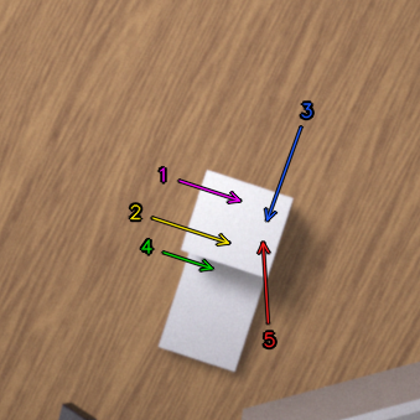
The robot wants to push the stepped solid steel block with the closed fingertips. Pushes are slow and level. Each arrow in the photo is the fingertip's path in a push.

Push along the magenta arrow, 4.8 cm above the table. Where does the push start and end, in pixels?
From (179, 180) to (239, 200)

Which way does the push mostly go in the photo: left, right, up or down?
right

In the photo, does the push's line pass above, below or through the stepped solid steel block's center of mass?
Above it

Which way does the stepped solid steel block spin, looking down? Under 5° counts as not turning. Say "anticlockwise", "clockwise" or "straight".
clockwise
